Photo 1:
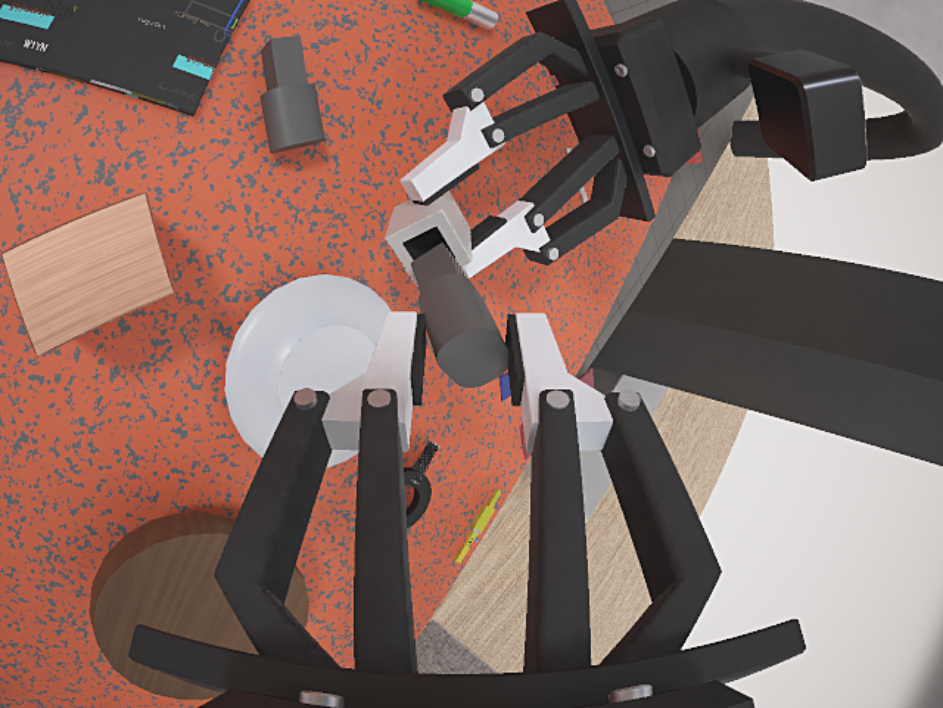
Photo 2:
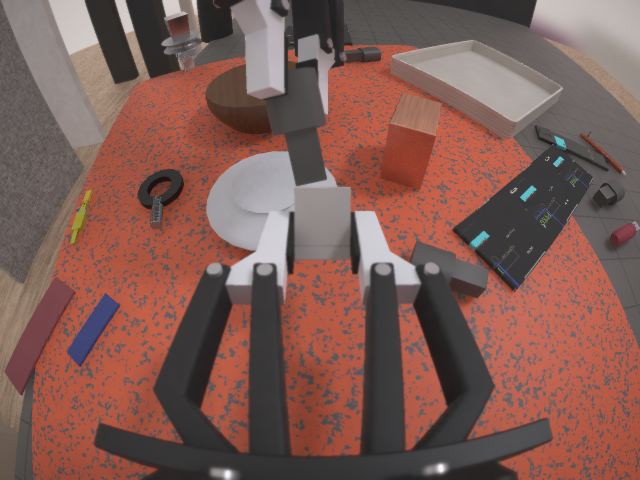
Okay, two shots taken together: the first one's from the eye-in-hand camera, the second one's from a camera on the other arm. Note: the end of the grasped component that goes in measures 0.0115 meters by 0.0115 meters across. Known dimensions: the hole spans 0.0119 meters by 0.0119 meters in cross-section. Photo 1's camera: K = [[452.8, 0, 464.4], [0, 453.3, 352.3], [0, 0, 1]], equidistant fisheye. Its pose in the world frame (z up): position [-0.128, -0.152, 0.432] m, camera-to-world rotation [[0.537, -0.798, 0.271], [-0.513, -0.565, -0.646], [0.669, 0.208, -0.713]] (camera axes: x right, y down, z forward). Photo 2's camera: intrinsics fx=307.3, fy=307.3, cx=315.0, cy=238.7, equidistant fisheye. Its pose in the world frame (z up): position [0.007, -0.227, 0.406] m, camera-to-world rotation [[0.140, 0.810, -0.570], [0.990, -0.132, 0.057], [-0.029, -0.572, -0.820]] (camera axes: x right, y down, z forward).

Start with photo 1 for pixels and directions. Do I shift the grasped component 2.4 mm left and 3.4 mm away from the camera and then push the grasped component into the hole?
No. That move goes the wrong way. Swing the grasped component's back end 15° left and 4° toward the camera, pivoting on its leading end. Roll it 3° clockwise, as seen from its back end. Move the grasped component 2.4 mm left and 3.4 mm toward the camera. Then slide it straight in.
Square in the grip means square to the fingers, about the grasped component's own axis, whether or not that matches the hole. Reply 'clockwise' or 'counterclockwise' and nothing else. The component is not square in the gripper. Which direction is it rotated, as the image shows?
counterclockwise
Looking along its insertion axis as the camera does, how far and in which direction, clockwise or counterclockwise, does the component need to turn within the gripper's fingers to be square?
It needs to turn 30° clockwise in the fingers.
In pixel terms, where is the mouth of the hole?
[428, 250]
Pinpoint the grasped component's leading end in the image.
[435, 264]
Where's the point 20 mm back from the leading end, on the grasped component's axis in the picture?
[452, 305]
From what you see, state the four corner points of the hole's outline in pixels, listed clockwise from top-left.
[401, 243], [436, 225], [455, 257], [421, 273]
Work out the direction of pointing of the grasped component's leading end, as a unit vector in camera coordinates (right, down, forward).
[-0.27, -0.69, 0.67]
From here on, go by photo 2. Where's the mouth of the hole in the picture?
[321, 187]
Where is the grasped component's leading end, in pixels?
[310, 181]
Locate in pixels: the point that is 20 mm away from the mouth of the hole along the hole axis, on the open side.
[321, 134]
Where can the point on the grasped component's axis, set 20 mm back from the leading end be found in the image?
[299, 128]
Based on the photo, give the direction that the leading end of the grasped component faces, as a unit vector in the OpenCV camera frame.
[0.20, 0.92, 0.33]
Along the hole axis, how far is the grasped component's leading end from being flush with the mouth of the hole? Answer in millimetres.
2.3 mm
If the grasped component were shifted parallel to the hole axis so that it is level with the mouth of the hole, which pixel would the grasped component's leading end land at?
[310, 187]
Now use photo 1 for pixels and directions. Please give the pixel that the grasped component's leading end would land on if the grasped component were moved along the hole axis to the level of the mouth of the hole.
[436, 260]
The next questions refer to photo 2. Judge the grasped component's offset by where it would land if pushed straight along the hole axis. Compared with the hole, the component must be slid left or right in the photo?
Right
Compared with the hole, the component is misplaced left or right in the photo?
Left
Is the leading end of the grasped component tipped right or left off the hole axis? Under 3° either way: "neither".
right
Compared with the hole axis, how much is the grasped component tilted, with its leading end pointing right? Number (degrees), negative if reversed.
12
